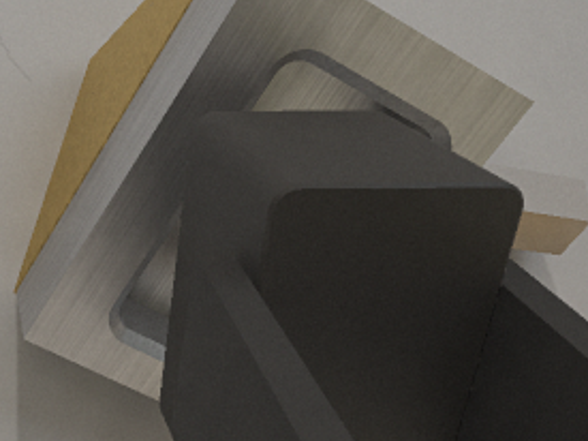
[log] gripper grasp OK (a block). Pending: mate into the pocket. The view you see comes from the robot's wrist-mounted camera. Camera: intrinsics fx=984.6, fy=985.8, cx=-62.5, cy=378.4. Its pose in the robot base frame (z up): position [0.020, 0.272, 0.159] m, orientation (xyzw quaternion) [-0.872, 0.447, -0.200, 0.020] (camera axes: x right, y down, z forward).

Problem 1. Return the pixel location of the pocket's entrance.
(271, 239)

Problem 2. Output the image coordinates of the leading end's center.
(266, 275)

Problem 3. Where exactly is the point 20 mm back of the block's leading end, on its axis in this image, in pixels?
(315, 334)

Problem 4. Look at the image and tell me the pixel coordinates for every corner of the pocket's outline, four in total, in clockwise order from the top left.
(295, 54), (448, 143), (252, 392), (112, 326)

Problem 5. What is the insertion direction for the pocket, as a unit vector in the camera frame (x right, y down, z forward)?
[0.00, -0.51, 0.86]

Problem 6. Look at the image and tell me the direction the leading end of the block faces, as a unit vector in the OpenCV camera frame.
[-0.02, -0.47, 0.88]

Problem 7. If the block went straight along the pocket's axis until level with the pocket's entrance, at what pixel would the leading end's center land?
(243, 241)

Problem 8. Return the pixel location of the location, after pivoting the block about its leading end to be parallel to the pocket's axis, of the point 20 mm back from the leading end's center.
(310, 340)

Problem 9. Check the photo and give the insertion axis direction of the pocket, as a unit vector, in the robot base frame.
[0.71, 0.18, -0.68]

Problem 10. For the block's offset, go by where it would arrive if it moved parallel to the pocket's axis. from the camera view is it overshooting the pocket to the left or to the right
to the left

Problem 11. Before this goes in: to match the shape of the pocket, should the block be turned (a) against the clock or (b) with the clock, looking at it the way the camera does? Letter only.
b

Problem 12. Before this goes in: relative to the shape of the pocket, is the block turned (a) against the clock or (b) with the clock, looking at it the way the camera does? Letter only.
a

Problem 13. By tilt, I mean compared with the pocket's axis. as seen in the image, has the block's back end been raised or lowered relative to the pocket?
it's been raised.

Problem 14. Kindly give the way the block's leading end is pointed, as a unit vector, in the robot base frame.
[0.67, 0.17, -0.72]

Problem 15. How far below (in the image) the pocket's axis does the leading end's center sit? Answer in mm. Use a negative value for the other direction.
0
